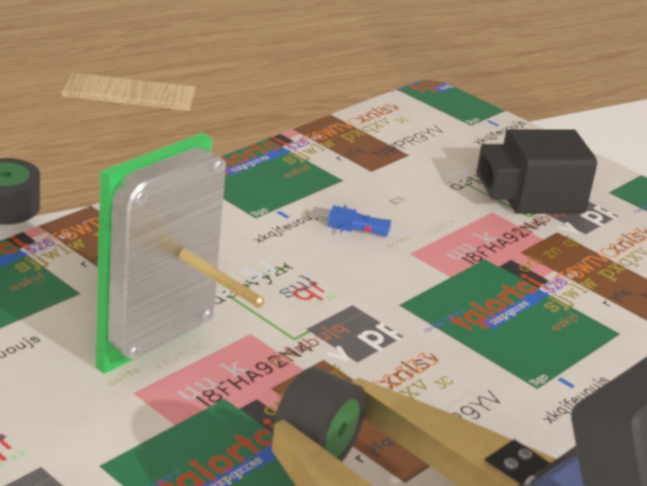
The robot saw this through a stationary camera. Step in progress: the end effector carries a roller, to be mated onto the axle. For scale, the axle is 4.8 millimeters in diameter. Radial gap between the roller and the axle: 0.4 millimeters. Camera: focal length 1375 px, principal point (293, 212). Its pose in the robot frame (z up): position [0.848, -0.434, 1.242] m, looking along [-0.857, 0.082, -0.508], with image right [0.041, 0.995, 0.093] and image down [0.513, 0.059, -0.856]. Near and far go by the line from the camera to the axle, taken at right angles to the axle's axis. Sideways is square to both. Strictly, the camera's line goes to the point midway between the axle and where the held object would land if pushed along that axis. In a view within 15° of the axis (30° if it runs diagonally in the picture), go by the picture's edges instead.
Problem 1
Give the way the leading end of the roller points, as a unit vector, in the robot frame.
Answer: [-0.59, -0.81, -0.04]
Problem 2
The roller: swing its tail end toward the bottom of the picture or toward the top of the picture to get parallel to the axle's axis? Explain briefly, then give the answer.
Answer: Leading end at (297, 408)
10 mm back along its center line: (319, 419)
If it were straight, that would be at (317, 422)
The difference has a component of 4.1 px toward the top of the picture
At about 2.78 px/mm, that's 4.1 / 2.78 = 1.5 mm
Its tail end leans asin(1.5 / 10) = 9° that way, so its leading end points toward the bottom of the picture
Answer: Down
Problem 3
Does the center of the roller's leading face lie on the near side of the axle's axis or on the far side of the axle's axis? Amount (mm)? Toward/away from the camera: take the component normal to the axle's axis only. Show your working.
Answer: Leading end at (297, 408), axle at (261, 303)
Gap along the axis ≈ 47.1 mm
Pushed straight on, it lands at (208, 348)
Its miss has a component of 20.1 px to the near side
Scale that way ≈ 1.42 px/mm
Offset = 20.1 / 1.42 = 14.2 mm
Answer: Near side, 14.2 mm
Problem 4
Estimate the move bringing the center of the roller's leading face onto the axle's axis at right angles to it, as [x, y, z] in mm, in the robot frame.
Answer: [-19.7, 20.3, 8.8]
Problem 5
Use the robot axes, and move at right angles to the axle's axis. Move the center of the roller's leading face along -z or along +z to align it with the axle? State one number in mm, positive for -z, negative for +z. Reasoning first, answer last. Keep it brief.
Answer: Move toward the bottom of the picture ≈ -26.0 mm, along [0.48, -0.50, -0.72]
Move to the far side ≈ 14.2 mm, along [-0.50, 0.52, -0.70]
z: -26.0 × -0.72 + 14.2 × -0.7 = 8.8 mm
Answer: -8.8
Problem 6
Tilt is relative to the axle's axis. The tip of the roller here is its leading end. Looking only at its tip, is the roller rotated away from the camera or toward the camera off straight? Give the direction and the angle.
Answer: Toward the camera, 5°
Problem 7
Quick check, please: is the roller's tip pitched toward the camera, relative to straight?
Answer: Yes
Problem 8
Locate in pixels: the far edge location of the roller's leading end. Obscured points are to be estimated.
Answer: (312, 418)
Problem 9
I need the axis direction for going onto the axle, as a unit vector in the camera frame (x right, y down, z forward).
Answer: [-0.72, -0.41, 0.56]
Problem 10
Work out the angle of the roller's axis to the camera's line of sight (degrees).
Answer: 66°
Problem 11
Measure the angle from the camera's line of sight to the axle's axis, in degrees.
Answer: 57°
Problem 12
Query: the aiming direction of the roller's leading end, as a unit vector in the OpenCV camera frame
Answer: [-0.83, -0.31, 0.46]
